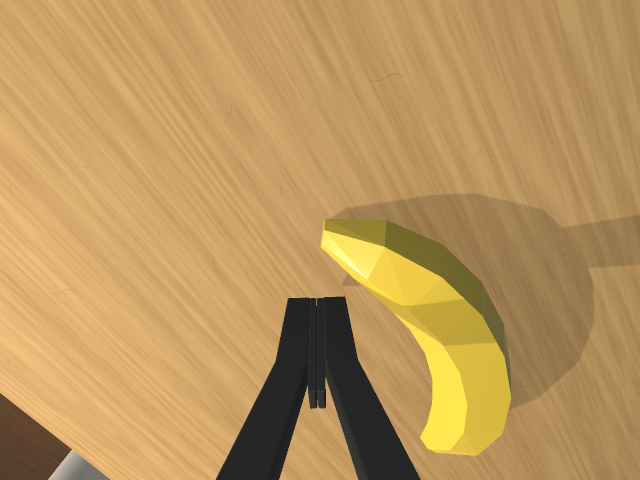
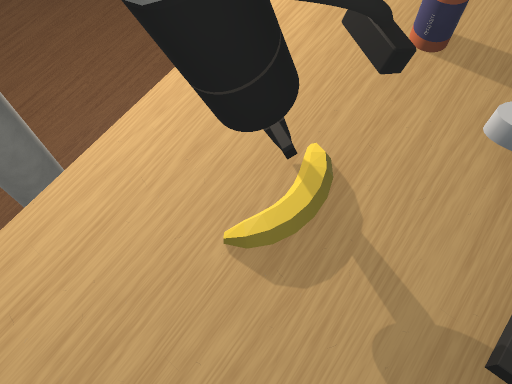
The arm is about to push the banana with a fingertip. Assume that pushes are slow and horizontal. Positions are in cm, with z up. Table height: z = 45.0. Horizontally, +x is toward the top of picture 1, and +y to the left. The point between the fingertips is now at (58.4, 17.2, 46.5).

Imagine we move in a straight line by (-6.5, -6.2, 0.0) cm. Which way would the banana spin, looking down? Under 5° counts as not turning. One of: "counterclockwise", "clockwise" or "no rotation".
counterclockwise
